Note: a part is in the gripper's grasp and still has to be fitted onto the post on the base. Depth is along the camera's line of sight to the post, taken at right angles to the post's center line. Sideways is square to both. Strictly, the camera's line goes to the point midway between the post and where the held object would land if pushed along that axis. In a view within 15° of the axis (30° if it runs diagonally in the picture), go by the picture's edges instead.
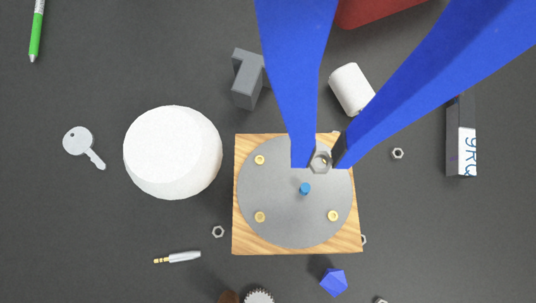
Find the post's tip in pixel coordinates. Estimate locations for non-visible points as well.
(305, 187)
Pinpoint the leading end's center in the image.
(319, 164)
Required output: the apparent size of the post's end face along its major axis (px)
10 px
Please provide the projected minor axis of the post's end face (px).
10 px
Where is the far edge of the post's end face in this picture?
(308, 182)
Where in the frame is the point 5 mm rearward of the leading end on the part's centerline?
(321, 161)
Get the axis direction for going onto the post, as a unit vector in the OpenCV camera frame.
[-0.01, 0.37, 0.93]
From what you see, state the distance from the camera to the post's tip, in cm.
16.4 cm
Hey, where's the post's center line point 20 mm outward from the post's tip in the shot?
(310, 177)
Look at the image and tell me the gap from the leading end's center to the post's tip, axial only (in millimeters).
32 mm
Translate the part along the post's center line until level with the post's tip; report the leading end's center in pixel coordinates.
(309, 182)
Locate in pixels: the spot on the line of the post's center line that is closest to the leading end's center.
(314, 169)
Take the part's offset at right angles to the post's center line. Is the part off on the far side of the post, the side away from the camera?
Yes
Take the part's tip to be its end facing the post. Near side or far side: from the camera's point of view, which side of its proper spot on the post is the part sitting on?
Far side
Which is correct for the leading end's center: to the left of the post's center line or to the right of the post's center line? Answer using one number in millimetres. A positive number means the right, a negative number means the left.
1
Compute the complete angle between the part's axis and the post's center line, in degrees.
3°
